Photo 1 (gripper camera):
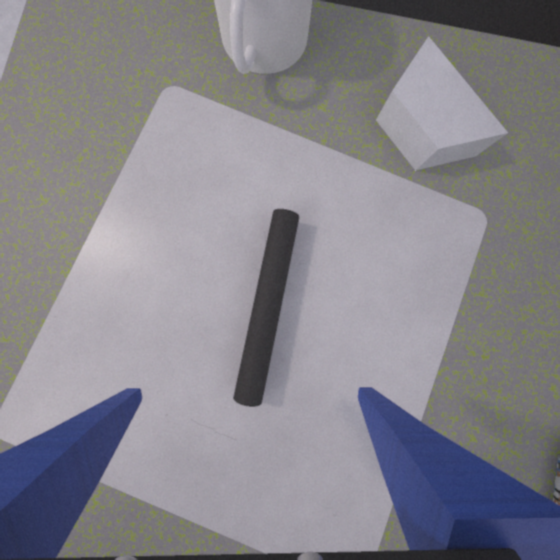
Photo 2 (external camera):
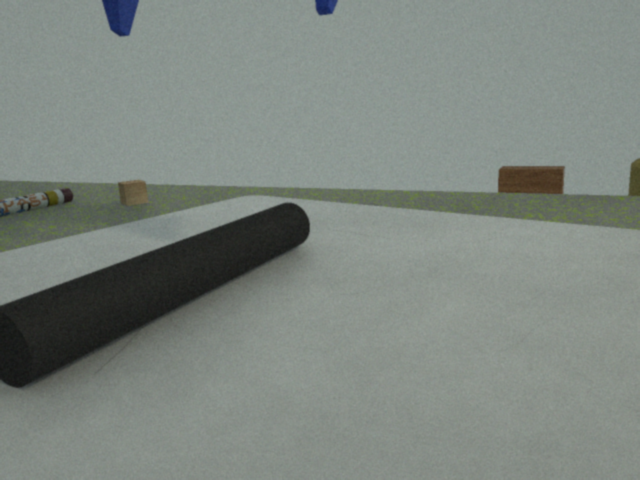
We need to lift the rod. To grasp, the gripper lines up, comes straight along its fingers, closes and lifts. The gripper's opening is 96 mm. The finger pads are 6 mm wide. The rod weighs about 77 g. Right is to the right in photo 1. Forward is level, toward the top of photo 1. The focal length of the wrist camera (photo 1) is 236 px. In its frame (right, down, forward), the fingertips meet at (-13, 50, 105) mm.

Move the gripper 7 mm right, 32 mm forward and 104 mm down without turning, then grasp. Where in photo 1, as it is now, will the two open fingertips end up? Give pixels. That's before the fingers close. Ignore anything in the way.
(217, 311) and (324, 311)

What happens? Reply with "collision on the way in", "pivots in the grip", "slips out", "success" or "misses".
success

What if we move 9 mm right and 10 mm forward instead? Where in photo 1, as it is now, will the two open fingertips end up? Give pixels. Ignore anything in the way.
(164, 369) and (378, 368)

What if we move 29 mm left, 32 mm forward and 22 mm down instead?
(113, 316) and (290, 316)

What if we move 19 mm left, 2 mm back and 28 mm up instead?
(33, 435) and (331, 432)

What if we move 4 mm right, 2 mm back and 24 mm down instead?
(174, 379) and (350, 378)

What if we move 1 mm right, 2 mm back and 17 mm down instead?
(163, 384) and (349, 383)

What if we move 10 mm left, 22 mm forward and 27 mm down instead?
(152, 333) and (322, 333)

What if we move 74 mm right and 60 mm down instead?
(296, 359) and (431, 359)

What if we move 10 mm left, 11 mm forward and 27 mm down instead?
(151, 353) and (323, 353)
